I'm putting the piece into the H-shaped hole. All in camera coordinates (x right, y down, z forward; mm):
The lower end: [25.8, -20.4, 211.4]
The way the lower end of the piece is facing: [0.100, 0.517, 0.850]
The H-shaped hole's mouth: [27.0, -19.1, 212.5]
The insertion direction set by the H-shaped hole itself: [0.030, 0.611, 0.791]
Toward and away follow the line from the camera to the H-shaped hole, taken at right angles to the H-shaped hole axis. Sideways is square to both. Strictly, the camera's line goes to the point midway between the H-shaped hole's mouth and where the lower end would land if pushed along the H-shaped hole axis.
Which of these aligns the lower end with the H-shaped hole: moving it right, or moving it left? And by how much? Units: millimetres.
1.1 mm right

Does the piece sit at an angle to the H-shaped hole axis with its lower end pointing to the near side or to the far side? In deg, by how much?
7° to the far side

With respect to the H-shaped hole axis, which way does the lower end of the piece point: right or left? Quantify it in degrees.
3° right
